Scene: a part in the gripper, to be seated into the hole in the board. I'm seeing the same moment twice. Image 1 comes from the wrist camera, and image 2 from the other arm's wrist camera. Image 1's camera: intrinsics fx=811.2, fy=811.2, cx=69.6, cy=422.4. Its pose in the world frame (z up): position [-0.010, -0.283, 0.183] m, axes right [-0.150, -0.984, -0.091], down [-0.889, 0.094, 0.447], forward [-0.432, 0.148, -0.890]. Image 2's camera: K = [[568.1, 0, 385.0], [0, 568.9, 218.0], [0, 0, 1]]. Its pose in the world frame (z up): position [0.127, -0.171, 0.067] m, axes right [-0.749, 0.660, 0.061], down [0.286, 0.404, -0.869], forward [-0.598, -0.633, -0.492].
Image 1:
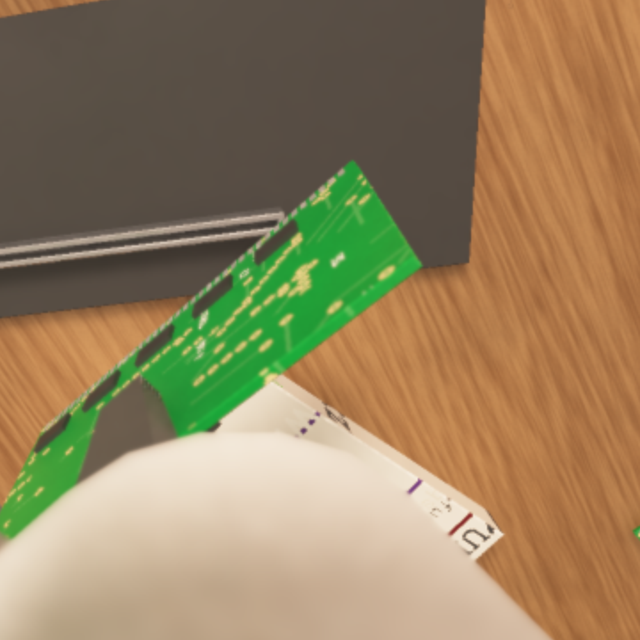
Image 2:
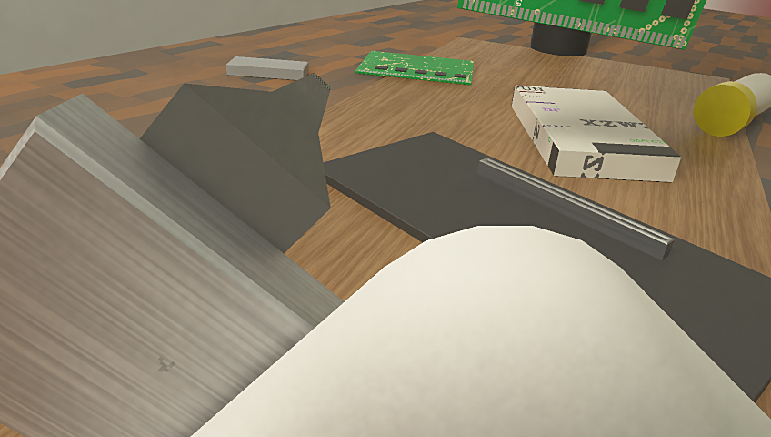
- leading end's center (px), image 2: (568, 28)
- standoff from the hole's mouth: 60.6 mm
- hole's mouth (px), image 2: (566, 194)
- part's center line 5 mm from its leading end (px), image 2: (573, 13)
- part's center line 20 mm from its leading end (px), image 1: (173, 349)
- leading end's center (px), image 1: (182, 311)
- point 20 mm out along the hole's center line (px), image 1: (118, 264)
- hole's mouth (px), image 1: (121, 243)

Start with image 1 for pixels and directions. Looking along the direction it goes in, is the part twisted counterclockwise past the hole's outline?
Yes.

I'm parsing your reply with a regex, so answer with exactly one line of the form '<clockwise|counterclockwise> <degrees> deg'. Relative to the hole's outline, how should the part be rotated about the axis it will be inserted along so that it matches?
clockwise 37.4 deg
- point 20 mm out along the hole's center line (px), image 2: (577, 147)
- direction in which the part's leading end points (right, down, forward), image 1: [0.20, -0.45, 0.87]

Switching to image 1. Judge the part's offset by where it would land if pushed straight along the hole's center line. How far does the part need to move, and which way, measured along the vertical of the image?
2.2 mm toward the bottom

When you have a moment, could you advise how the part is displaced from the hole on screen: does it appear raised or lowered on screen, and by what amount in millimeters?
Raised, 2.2 mm
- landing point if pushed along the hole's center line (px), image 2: (536, 181)
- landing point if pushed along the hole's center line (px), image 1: (175, 236)
